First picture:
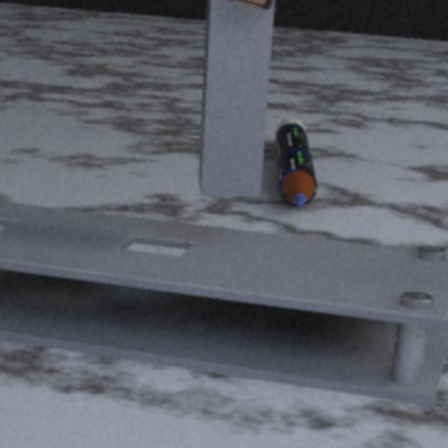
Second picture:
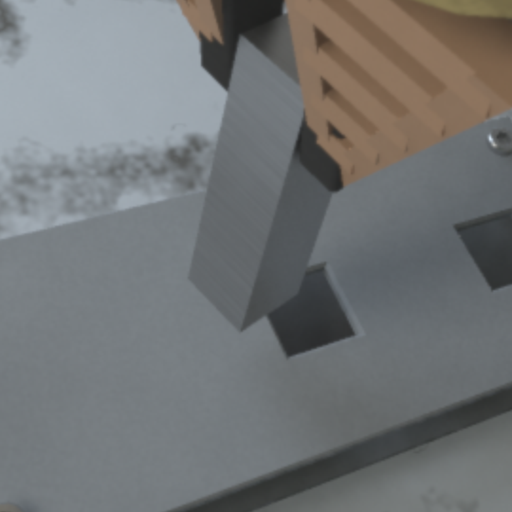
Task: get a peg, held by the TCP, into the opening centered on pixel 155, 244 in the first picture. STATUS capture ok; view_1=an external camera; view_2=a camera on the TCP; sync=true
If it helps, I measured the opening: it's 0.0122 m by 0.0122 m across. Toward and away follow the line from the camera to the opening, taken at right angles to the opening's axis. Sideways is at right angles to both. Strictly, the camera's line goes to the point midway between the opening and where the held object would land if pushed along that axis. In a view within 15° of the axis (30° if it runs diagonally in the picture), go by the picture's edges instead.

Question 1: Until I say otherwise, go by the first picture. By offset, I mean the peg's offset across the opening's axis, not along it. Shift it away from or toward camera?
Away
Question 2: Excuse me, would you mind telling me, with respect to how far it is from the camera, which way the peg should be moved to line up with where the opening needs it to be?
Farther from the camera
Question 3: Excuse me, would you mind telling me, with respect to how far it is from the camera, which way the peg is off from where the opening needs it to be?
Too near the camera
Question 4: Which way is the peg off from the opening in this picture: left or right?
right
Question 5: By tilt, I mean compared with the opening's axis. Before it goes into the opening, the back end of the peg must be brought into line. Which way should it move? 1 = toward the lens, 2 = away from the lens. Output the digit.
2
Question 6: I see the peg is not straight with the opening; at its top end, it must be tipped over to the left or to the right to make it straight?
It must be tipped to the right.
